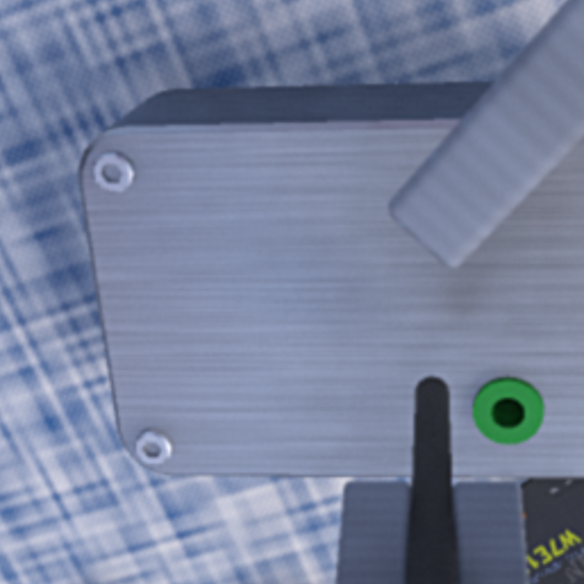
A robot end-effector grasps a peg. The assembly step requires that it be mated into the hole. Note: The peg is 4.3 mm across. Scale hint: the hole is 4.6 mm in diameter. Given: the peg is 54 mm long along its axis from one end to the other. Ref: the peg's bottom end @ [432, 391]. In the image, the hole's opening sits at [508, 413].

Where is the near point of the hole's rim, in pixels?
[510, 397]

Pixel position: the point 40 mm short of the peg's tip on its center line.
[432, 544]

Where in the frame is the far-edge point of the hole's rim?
[505, 428]

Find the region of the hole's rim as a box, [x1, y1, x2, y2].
[491, 397, 525, 428]

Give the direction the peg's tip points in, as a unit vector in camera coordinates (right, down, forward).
[0.00, -0.33, 0.94]

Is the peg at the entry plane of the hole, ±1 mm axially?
No

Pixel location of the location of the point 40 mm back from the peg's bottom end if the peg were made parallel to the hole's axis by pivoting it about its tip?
[394, 570]

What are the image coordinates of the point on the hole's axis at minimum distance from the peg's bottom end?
[504, 456]

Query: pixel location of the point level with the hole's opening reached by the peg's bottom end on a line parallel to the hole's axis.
[440, 352]

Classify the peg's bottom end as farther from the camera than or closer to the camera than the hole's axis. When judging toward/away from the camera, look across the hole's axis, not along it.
Closer

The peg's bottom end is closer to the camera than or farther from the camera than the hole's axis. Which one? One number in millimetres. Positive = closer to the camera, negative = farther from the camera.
7.5

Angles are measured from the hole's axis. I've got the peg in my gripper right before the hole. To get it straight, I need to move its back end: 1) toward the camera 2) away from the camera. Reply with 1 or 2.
2

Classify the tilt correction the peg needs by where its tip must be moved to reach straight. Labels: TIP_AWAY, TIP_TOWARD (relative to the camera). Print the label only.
TIP_TOWARD

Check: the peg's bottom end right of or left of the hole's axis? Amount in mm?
Left, 10.1 mm

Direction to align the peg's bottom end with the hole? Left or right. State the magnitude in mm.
Right, 10.1 mm

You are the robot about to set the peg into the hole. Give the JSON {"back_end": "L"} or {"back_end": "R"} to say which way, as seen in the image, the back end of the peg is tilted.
{"back_end": "R"}

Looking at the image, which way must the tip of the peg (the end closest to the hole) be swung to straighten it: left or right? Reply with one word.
right

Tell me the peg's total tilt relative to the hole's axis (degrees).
7 degrees
